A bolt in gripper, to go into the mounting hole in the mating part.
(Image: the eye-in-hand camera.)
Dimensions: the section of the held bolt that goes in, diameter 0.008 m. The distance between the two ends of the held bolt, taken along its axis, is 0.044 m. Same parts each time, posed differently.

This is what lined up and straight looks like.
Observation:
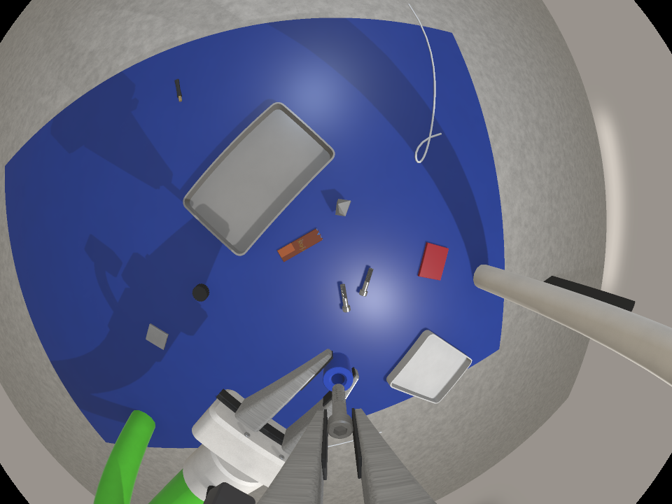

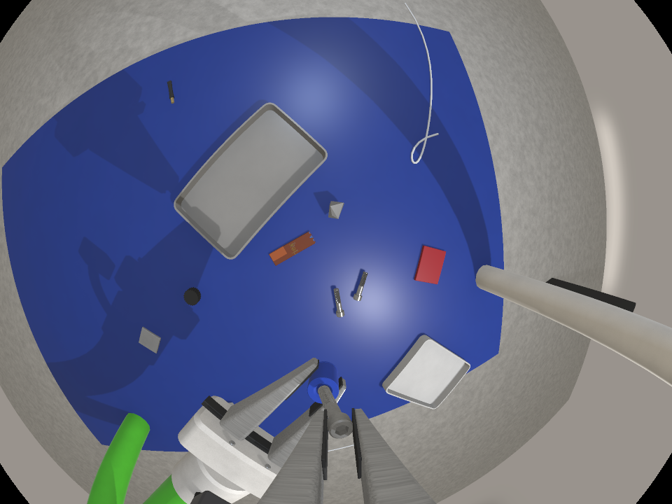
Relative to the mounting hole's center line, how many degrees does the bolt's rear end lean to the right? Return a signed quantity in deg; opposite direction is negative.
13
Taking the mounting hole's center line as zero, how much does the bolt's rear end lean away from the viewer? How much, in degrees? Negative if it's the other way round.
-2

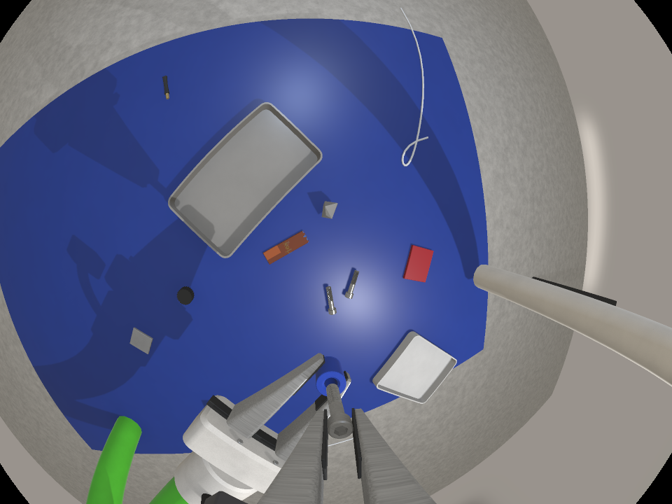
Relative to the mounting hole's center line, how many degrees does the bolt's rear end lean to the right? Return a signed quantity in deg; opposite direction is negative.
1
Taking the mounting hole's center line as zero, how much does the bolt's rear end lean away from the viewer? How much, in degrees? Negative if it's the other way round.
1

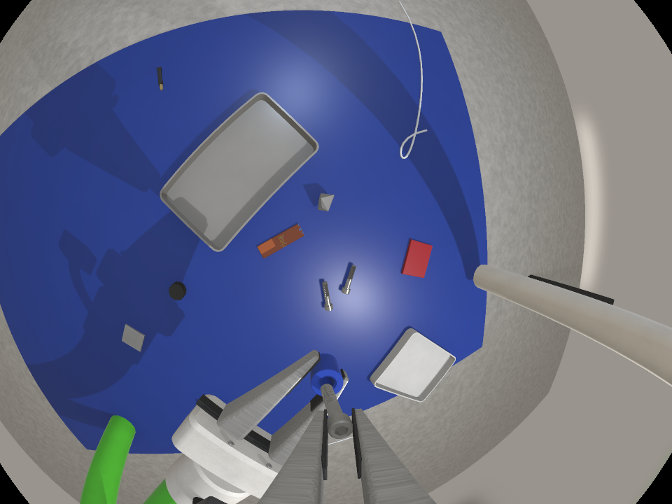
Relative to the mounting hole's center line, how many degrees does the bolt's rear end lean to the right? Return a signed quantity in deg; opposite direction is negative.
5
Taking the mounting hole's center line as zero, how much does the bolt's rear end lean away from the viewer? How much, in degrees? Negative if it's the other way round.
1

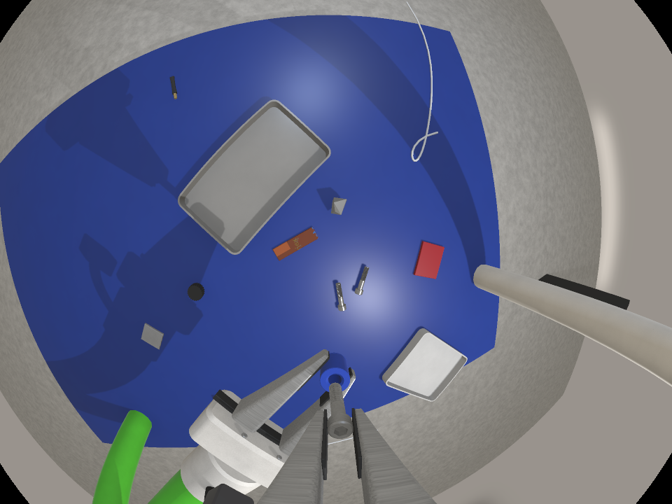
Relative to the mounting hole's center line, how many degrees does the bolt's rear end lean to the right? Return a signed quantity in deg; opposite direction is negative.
2
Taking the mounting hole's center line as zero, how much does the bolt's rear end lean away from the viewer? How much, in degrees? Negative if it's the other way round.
1

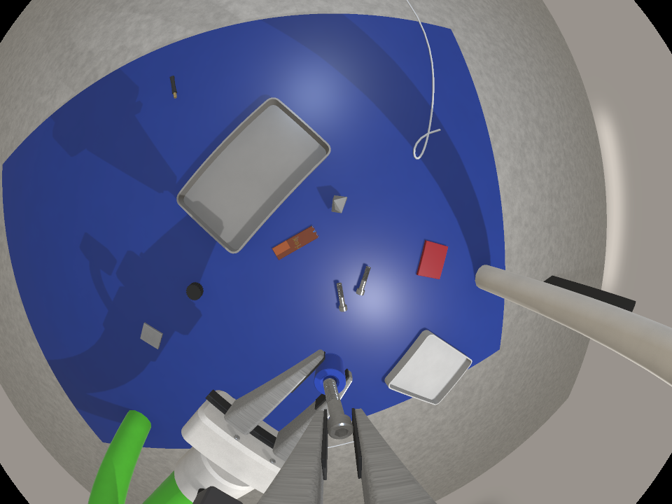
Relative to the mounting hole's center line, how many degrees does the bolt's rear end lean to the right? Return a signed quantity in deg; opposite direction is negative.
9
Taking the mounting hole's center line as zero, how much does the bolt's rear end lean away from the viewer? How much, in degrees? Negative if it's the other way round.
8

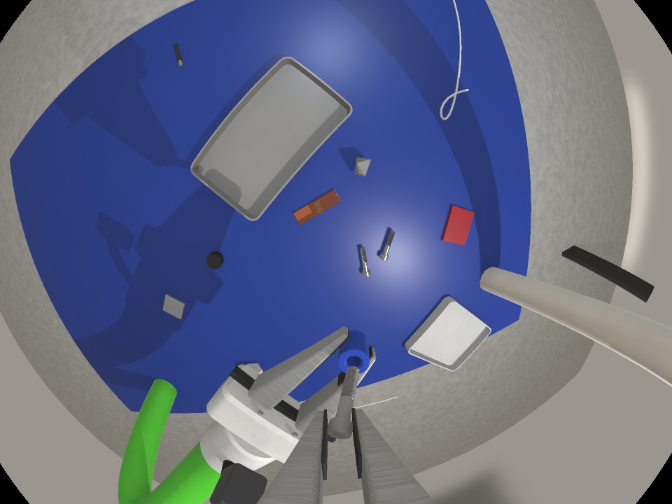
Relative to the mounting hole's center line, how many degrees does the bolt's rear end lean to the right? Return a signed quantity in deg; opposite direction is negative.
-8
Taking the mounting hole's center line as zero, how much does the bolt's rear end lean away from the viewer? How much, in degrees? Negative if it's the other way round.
17

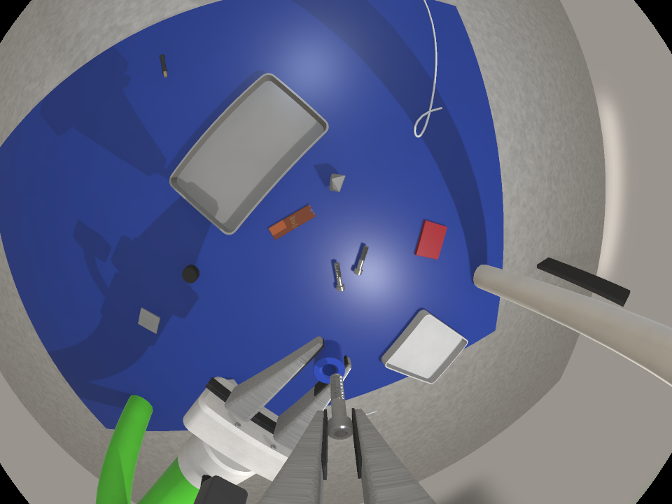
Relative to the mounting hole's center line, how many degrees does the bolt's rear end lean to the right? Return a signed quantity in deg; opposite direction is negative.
1
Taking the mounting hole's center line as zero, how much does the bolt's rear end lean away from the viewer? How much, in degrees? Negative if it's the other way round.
9
